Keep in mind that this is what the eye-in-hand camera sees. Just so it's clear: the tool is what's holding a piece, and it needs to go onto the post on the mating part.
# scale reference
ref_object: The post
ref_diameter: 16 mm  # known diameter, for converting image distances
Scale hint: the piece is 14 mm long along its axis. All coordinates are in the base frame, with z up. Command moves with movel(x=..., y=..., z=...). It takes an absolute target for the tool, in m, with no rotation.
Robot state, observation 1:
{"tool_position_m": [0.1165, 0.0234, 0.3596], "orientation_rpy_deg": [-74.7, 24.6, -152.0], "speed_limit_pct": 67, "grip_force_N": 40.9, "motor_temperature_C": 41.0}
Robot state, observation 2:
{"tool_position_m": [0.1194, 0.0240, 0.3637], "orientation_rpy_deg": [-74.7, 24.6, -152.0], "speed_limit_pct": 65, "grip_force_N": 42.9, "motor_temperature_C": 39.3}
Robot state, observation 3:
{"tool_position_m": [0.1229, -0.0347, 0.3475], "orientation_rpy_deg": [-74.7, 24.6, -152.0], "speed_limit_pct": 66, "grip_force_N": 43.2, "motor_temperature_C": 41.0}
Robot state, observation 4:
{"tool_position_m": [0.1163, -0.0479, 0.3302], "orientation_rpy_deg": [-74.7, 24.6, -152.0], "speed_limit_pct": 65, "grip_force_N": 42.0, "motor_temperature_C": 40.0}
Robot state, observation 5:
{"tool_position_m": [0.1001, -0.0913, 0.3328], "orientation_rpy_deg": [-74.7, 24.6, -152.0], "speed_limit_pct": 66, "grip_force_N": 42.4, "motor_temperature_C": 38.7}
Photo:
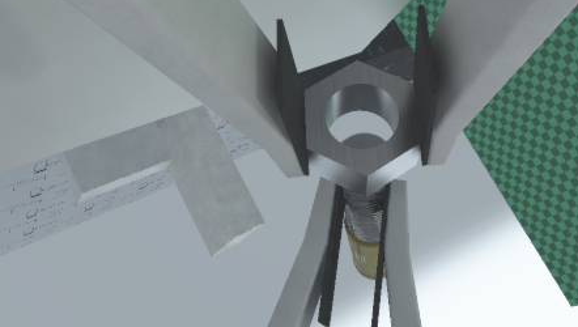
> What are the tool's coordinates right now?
[0.1001, -0.0913, 0.3328]
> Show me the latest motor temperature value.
38.7 C
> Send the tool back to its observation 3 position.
movel(x=0.1229, y=-0.0347, z=0.3475)
